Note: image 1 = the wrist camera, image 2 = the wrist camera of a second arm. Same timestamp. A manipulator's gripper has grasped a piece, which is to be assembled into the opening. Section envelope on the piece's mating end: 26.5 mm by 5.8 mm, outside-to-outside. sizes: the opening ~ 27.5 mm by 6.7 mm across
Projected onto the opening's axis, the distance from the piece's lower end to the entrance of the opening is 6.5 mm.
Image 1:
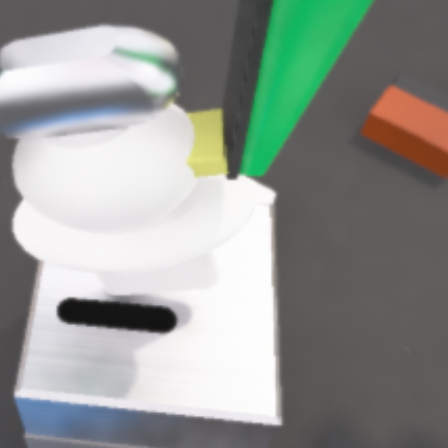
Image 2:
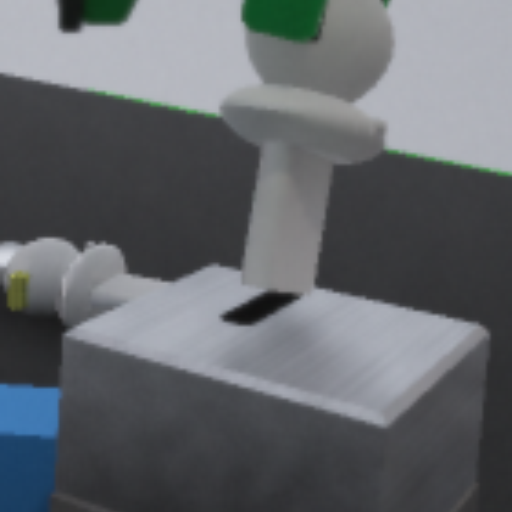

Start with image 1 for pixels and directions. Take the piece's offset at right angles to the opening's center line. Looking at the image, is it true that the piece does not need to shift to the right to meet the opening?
Yes
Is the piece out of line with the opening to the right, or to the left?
right
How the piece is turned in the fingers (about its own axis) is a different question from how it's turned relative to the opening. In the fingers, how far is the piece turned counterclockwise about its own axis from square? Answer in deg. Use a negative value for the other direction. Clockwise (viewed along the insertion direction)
-3.8
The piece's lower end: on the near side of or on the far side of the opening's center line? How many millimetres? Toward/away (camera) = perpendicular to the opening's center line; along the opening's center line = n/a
Far side, 6.1 mm
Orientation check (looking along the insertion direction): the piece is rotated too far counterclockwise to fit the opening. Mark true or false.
True
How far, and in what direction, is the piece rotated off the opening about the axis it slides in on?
2.7 degrees counterclockwise
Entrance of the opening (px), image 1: (116, 315)
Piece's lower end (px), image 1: (161, 281)
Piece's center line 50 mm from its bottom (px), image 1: (99, 143)
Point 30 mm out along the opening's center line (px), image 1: (117, 248)
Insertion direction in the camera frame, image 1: [0.01, 0.58, 0.81]
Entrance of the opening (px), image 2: (263, 305)
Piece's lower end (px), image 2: (277, 290)
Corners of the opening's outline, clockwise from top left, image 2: (213, 318), (275, 286), (308, 293), (249, 327)
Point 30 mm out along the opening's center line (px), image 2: (274, 145)
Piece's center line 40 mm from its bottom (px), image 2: (314, 66)
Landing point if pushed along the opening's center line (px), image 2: (274, 325)
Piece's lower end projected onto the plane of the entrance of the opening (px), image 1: (159, 294)
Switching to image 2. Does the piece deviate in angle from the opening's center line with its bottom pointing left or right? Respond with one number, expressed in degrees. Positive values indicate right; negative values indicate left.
-5.1
